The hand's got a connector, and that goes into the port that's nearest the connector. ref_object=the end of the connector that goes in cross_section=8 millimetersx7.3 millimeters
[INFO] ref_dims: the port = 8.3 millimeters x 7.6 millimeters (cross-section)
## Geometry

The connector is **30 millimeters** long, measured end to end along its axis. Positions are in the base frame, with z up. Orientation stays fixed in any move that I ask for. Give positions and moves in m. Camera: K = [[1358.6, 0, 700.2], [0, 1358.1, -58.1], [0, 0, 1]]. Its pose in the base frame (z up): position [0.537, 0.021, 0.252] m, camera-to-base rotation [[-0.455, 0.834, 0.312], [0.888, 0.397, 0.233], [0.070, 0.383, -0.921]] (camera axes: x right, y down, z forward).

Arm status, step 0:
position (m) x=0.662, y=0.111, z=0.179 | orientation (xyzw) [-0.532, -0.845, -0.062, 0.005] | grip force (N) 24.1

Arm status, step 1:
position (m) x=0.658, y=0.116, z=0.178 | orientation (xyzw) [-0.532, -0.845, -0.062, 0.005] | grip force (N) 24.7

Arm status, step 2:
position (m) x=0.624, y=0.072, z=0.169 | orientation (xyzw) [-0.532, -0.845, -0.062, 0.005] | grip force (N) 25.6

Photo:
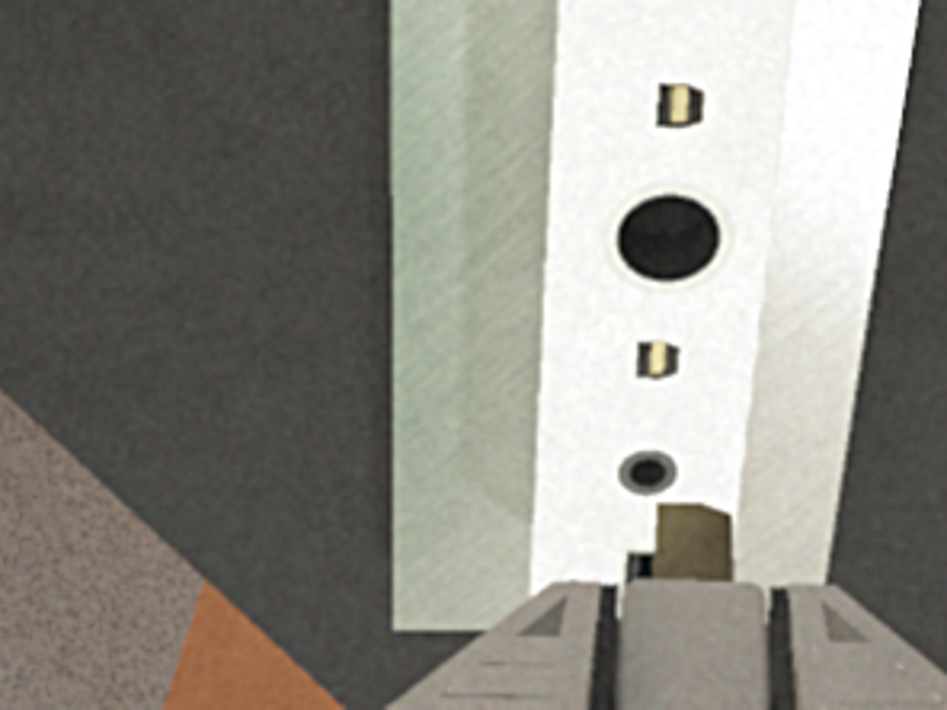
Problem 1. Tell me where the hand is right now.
x=0.624, y=0.072, z=0.169
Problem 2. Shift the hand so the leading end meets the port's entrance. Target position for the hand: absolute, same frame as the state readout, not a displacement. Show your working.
Now at x=0.624, y=0.072, z=0.169
Move by x=0.001, y=0.005, z=-0.089
x: 0.624 + 0.001 = 0.625
y: 0.072 + 0.005 = 0.077
z: 0.169 - 0.089 = 0.080
=> x=0.625, y=0.077, z=0.080
